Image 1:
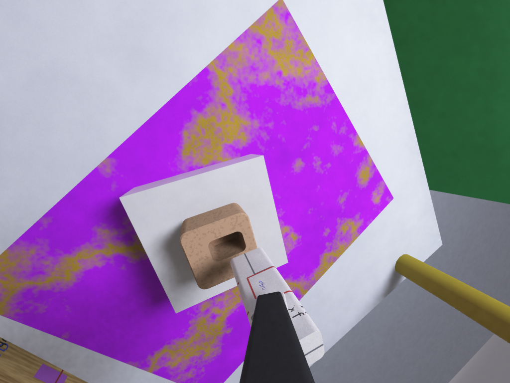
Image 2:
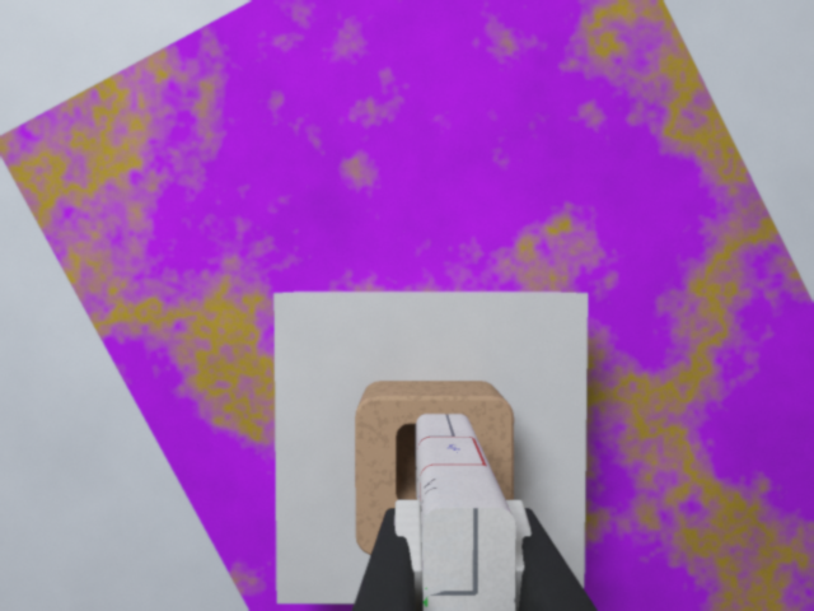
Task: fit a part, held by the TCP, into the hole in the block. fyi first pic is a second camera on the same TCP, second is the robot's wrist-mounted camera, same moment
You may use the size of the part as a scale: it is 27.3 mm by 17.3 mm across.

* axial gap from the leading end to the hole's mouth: 24.6 mm
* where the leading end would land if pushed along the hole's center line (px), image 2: (438, 434)
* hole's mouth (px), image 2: (424, 464)
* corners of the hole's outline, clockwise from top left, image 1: (206, 243), (241, 229), (247, 249), (214, 263)
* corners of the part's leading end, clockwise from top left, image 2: (416, 414), (469, 414), (469, 497), (416, 497)
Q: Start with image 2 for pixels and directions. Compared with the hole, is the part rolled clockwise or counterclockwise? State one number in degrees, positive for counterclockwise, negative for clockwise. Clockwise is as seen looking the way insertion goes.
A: 0
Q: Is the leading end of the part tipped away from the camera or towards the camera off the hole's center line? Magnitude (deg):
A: 0°
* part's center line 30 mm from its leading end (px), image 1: (261, 288)
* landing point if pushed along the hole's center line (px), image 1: (241, 246)
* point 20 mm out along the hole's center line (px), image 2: (425, 484)
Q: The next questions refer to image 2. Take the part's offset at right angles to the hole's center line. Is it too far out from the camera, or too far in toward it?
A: Too far in toward the camera, 10.3 mm.
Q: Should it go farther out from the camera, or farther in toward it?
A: Farther out from the camera, 10.3 mm.
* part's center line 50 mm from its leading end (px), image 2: (457, 524)
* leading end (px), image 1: (248, 262)
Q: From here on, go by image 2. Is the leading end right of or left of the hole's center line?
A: right
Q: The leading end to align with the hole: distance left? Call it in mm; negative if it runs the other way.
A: 7.0
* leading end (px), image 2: (443, 455)
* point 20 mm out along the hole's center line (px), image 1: (232, 258)
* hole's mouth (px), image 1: (227, 246)
